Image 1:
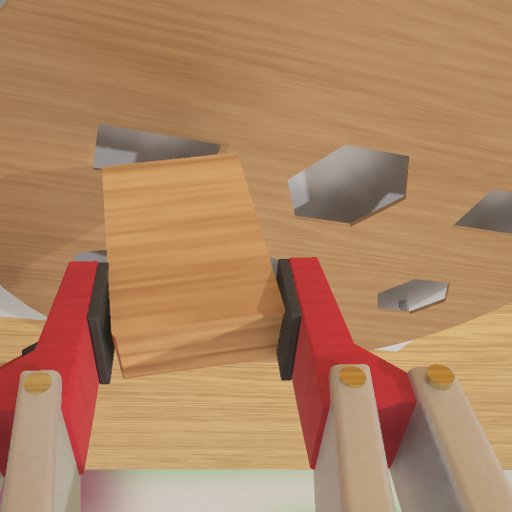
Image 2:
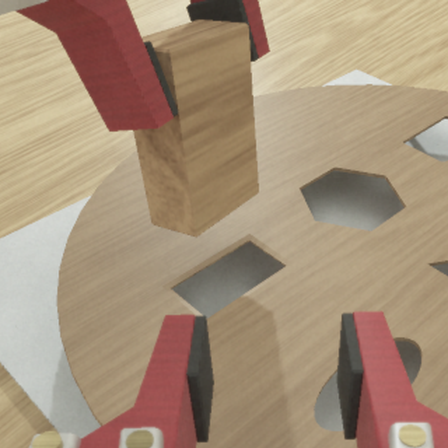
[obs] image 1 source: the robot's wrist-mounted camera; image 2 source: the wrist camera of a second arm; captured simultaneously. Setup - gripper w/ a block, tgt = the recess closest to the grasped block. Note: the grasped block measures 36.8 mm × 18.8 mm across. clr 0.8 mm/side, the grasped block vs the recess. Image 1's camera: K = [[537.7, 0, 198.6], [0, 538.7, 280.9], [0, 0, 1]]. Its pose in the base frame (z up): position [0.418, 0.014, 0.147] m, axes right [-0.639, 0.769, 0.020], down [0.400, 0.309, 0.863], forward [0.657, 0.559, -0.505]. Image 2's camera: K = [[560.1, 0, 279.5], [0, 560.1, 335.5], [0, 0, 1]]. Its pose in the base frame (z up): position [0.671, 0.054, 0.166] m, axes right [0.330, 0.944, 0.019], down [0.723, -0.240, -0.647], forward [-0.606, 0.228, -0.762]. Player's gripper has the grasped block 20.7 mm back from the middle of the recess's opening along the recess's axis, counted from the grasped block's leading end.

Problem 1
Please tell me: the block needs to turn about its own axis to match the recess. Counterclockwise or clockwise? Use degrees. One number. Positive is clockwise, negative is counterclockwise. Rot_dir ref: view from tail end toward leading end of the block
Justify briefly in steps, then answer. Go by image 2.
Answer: Across its leading end, its midline runs from (188, 204) to (228, 214)
Matched to the recess, that would run from (192, 201) to (224, 217)
So it's rolled about 14° counterclockwise
Answer: 14

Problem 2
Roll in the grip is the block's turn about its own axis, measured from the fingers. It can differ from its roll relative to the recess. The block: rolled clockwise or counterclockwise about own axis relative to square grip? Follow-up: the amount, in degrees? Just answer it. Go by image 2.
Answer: 1° counterclockwise

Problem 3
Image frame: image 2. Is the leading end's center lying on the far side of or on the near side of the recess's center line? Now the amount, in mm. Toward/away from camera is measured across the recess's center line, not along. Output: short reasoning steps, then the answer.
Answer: Image 2: leading end at (208, 209), recess at (229, 275)
Image 1: leading end at (171, 184), recess at (155, 159)
Let g be the gap along the axis, d the offset away from image 2's camera, and s the offset to the right in image 2
s ≈ -5.7 mm
In image 2 it looks 23.1 mm out along the axis: 0.73 g + 0.69 d + 0.01 s = 23.1
In image 1 it looks 6.8 mm out along the axis: 0.73 g - 0.47 d + 0.5 s = 6.8
Solving: g = 20.7 mm, d = 11.6 mm
Answer: 11.6 mm to the far side

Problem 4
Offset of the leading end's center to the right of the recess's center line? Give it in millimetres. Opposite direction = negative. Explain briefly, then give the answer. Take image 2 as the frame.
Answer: Leading end at (208, 209), recess at (229, 275)
Gap along the axis ≈ 20.7 mm
Pushed straight in, it lands at (212, 254)
Its miss has a component of 15.4 px left
Scale that way ≈ 2.72 px/mm
Offset = 15.4 / 2.72 = 5.7 mm
Answer: -5.7

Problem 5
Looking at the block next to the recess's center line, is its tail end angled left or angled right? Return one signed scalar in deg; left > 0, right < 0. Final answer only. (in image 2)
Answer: 2

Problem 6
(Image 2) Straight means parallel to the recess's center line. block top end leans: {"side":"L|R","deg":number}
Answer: {"side":"L","deg":2}

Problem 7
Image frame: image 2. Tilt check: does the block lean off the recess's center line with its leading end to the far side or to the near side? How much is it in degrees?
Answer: 11° to the near side

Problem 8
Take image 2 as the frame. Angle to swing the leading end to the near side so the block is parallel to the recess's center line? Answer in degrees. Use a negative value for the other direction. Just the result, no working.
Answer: -11

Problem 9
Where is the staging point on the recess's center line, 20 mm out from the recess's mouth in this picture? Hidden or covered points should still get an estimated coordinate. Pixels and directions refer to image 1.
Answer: (154, 208)

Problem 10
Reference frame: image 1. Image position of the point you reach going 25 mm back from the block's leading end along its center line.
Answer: (183, 249)

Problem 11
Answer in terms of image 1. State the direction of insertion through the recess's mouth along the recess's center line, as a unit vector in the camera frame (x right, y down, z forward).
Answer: [-0.02, -0.86, 0.50]

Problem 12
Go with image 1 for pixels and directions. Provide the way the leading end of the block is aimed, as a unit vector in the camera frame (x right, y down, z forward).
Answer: [-0.15, -0.77, 0.62]

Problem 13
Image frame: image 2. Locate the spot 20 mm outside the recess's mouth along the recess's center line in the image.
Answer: (226, 231)

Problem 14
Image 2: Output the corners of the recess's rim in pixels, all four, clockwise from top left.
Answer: (169, 286), (249, 238), (286, 264), (206, 317)

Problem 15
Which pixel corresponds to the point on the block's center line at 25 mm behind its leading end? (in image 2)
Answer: (198, 137)

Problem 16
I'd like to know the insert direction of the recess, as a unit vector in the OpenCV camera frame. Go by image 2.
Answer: [-0.02, 0.65, 0.76]

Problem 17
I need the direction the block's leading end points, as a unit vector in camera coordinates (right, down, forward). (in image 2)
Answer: [0.04, 0.78, 0.63]

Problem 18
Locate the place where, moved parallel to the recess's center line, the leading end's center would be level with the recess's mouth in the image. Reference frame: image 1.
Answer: (172, 131)
